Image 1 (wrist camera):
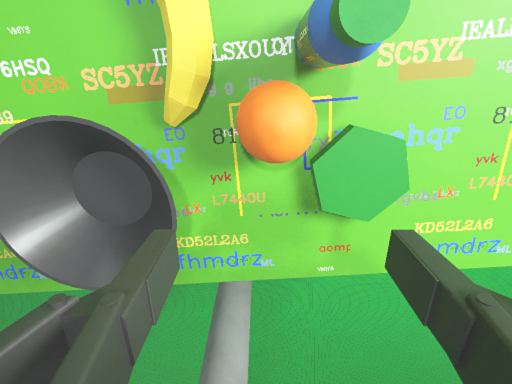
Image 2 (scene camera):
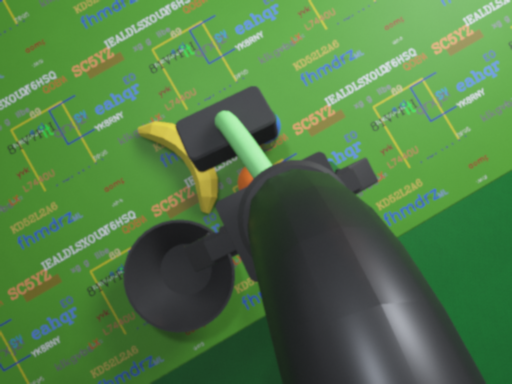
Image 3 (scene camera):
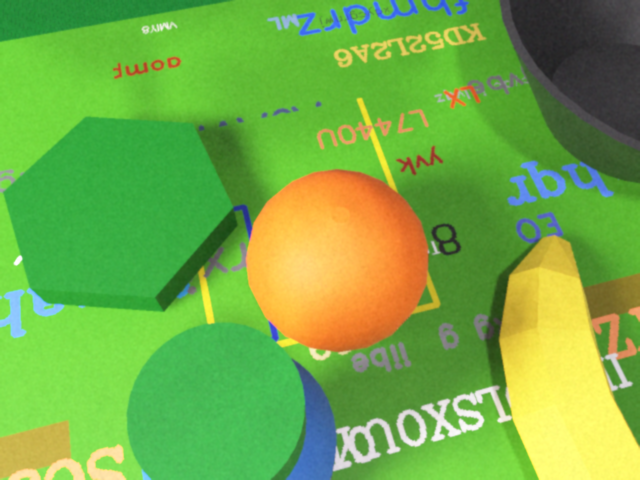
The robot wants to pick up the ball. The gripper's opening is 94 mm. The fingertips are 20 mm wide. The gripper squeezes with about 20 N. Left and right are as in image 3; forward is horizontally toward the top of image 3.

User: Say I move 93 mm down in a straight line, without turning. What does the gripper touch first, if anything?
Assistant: Nothing
